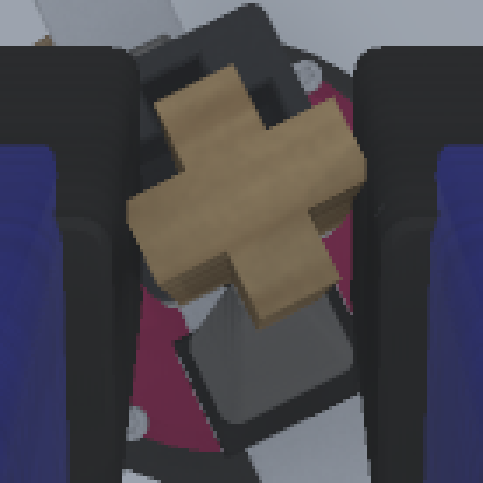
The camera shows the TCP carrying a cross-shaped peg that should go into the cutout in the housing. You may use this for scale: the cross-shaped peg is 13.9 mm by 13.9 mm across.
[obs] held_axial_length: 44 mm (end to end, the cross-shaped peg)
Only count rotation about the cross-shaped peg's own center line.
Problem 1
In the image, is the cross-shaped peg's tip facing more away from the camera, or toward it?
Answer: away
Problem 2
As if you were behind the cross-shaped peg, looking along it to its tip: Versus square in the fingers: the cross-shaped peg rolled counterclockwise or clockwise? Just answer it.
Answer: counterclockwise
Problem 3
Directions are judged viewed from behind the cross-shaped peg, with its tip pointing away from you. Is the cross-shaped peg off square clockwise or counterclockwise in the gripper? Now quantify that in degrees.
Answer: counterclockwise, 26.7 deg
